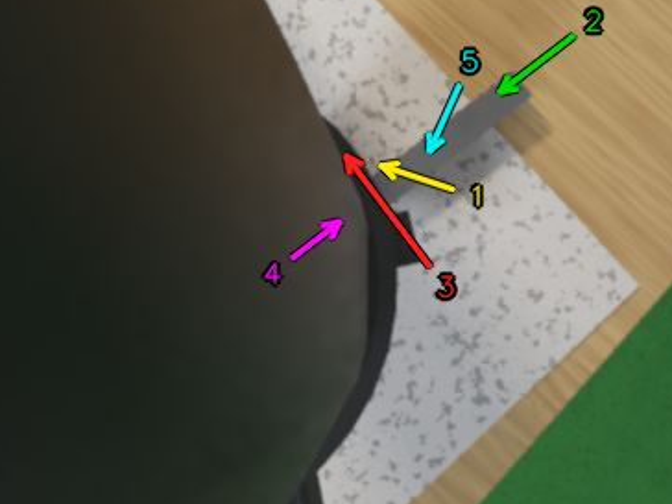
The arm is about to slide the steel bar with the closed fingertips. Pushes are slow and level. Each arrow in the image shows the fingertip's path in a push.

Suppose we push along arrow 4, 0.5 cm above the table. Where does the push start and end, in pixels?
From [292, 257] to [339, 222]

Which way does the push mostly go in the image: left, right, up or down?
right

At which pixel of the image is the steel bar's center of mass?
[427, 154]

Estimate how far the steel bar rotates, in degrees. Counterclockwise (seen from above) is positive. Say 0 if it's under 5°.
0
